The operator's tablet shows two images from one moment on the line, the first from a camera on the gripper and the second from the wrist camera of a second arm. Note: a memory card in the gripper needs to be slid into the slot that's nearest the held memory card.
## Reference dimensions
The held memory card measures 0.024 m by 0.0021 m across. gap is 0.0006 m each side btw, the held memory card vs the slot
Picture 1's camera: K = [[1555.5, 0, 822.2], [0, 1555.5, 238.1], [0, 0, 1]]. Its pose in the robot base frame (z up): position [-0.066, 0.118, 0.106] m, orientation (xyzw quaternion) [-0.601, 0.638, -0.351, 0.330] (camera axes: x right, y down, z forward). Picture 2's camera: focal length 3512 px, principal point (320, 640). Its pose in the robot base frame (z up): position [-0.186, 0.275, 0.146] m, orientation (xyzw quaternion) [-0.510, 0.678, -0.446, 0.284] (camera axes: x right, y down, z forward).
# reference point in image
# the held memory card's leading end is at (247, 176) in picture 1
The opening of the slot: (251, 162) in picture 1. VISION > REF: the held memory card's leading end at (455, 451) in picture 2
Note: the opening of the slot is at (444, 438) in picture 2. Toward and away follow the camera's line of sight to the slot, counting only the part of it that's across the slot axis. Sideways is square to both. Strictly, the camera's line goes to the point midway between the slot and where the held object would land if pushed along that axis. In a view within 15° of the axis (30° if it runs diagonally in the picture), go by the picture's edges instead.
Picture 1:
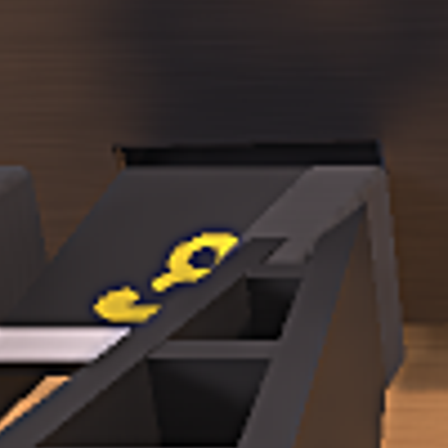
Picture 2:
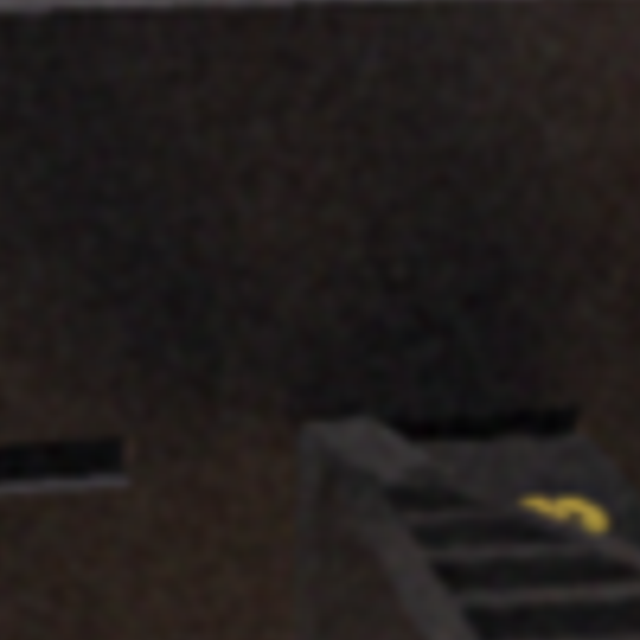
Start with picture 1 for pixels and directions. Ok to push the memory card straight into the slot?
No. Tilt the memory card's back end 3° right, pivoting on its leading end. Then slide it straight in.
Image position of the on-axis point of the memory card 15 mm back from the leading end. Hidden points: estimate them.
(195, 257)
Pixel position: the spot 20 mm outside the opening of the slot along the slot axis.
(195, 272)
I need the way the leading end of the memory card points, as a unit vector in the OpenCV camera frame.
[0.00, -0.53, 0.85]
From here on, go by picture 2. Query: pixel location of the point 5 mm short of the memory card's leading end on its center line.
(473, 474)
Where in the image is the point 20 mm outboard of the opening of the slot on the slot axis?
(529, 534)
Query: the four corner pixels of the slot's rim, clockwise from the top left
(307, 429), (581, 411), (577, 447), (304, 466)
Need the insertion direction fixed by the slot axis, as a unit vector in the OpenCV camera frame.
[-0.32, -0.44, 0.84]
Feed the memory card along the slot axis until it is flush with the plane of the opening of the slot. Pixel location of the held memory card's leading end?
(446, 440)
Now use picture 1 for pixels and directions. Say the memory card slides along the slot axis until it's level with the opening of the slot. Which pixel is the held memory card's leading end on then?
(253, 164)
